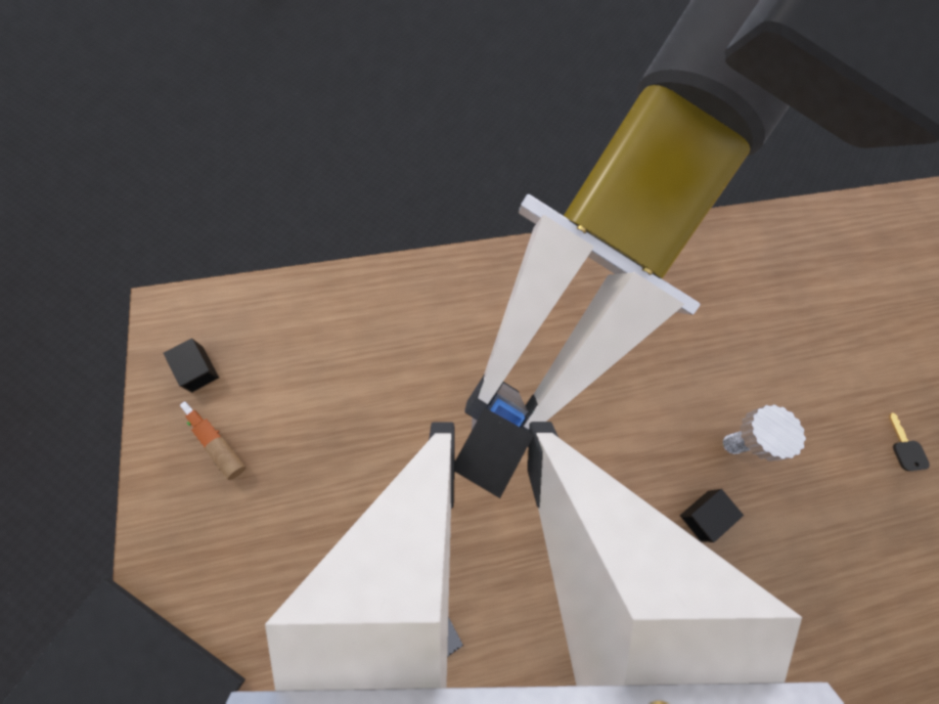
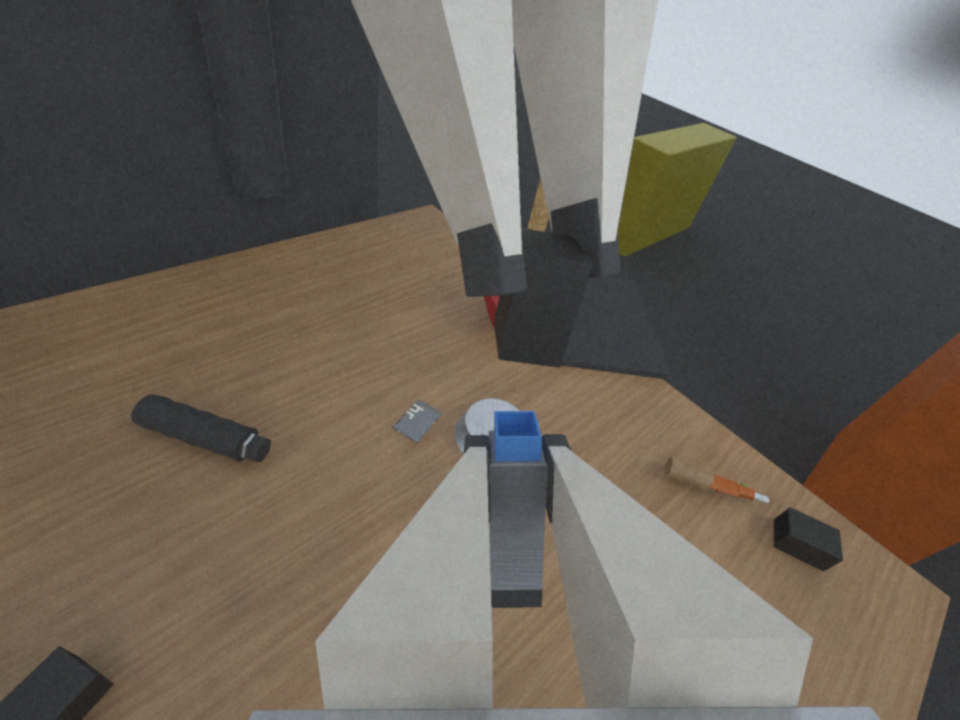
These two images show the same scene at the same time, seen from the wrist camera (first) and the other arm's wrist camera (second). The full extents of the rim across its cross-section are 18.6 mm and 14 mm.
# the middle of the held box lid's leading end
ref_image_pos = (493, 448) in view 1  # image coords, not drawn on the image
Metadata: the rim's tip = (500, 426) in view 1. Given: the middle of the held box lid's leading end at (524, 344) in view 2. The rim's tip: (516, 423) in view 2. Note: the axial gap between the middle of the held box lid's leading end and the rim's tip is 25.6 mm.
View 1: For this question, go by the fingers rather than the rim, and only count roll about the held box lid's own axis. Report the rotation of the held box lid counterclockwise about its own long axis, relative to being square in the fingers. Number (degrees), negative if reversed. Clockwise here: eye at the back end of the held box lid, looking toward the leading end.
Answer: -30
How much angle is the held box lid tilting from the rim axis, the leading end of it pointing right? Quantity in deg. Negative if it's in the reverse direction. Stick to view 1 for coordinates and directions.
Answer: 1
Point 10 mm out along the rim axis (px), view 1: (502, 432)
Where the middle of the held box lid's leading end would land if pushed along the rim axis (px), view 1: (491, 431)
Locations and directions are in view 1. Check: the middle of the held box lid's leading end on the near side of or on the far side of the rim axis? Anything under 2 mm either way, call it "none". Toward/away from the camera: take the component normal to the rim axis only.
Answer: none
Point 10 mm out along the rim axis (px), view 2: (517, 395)
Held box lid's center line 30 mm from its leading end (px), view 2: (548, 253)
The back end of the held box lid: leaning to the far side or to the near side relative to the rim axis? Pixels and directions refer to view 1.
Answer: Near side
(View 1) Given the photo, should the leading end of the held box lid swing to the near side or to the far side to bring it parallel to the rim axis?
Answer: Near side
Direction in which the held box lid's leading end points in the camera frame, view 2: [-0.17, 0.84, 0.51]
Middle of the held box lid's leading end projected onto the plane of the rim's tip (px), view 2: (522, 418)
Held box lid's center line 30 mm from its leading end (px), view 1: (492, 451)
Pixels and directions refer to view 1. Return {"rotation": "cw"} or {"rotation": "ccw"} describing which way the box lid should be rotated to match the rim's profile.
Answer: {"rotation": "cw"}
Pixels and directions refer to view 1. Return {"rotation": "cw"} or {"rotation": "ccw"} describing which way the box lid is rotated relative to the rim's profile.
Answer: {"rotation": "ccw"}
